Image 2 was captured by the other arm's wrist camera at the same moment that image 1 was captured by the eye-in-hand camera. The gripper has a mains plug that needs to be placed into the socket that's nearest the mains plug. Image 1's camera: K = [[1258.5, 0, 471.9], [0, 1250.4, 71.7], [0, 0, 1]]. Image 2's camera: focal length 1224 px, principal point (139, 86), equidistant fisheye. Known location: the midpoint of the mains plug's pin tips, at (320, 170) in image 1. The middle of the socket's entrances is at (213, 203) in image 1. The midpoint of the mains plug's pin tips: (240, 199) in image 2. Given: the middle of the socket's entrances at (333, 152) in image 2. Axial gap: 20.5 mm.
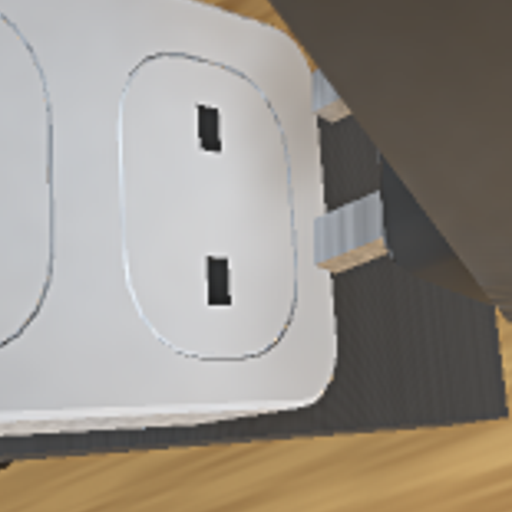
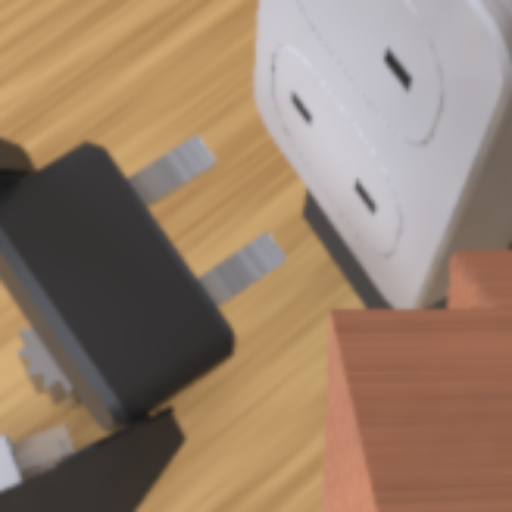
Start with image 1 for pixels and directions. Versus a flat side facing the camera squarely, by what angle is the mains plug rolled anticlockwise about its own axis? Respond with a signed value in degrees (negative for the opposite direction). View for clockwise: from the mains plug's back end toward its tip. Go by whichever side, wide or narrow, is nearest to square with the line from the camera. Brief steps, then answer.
Across its tip, its midline runs from (319, 79) to (322, 270)
Square to the camera, that would run from (275, 73) to (365, 268)
So it's rolled about 35° clockwise
Answer: -35
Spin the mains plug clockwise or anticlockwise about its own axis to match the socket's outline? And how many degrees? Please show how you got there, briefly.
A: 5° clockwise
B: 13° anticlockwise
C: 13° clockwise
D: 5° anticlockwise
Across its tip, its midline runs from (319, 79) to (322, 270)
Matched to the socket, that would run from (303, 73) to (339, 274)
So it's rolled about 13° clockwise
Answer: B
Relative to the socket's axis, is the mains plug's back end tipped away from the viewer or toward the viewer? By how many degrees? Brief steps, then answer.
If it were straight, the mains plug would be seen about 54° from end-on
It's seen about 52° from end-on
Its back end leans 54 - 52 = 2° toward the viewer, so its tip points away from the viewer
Answer: 2° toward
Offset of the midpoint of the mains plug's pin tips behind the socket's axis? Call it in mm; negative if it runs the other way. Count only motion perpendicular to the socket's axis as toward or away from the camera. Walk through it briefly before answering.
Image 1: tip at (320, 170), socket at (213, 203)
Image 2: tip at (240, 199), socket at (333, 152)
Let g be the gap along the axis, d the offset away from image 1's camera, and s the offset downward in image 1
s ≈ -0.5 mm
In image 1 it looks 14.3 mm out along the axis: 0.75 g + 0.66 d = 14.3
In image 2 it looks -0.6 mm across the axis (down is positive): 0.62 d - 0.79 s = -0.6
Solving: g = 20.5 mm, d = -1.6 mm
Answer: -1.6
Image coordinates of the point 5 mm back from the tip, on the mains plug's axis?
(348, 157)
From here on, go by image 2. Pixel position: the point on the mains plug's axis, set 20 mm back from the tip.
(151, 256)
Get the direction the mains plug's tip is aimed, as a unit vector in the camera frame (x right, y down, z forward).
[0.81, -0.49, 0.32]
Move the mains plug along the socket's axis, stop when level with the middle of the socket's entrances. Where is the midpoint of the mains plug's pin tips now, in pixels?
(333, 147)
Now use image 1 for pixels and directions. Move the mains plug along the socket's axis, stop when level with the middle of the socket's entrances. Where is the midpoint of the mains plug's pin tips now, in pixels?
(205, 202)
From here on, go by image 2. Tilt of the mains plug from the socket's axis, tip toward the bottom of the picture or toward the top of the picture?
up
